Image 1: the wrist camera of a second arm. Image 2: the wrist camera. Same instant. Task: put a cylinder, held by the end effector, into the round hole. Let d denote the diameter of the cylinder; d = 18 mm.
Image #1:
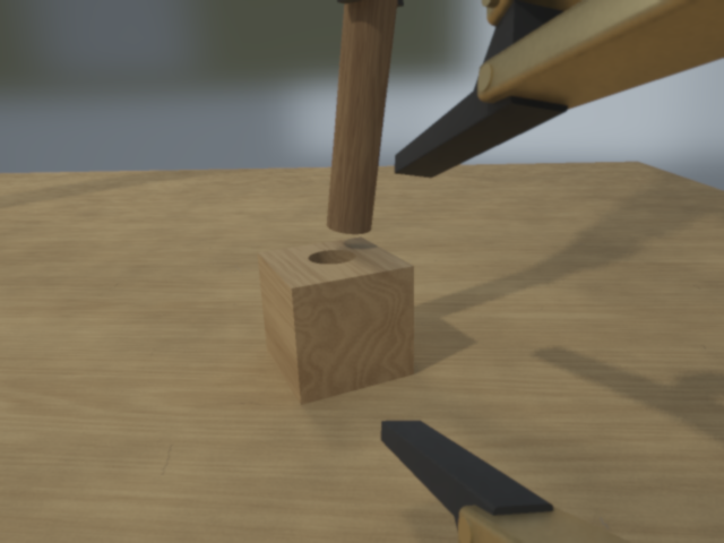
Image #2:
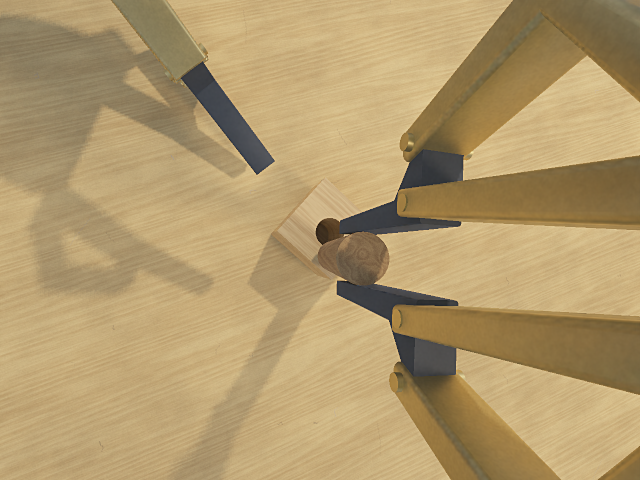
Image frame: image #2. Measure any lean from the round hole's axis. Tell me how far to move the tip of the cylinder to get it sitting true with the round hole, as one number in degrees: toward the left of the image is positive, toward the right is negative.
8.6°
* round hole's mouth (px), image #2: (329, 232)
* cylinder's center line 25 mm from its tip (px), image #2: (337, 256)
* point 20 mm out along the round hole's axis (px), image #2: (338, 230)
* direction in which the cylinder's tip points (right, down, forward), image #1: [-0.10, 0.92, 0.38]
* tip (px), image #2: (332, 256)
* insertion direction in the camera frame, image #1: [0.03, 0.95, 0.33]
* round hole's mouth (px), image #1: (332, 256)
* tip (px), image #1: (349, 226)
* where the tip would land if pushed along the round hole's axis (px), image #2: (329, 255)
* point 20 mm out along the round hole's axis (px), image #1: (329, 205)
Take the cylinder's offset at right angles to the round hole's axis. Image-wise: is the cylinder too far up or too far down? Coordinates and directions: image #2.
Too far down
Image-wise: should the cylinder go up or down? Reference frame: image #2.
Up
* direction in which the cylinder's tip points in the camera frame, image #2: [-0.07, 0.03, 1.00]
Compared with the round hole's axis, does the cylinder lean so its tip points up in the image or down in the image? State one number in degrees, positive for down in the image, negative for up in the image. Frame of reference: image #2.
0.3
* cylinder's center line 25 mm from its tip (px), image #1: (355, 164)
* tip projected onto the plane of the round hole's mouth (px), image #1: (349, 246)
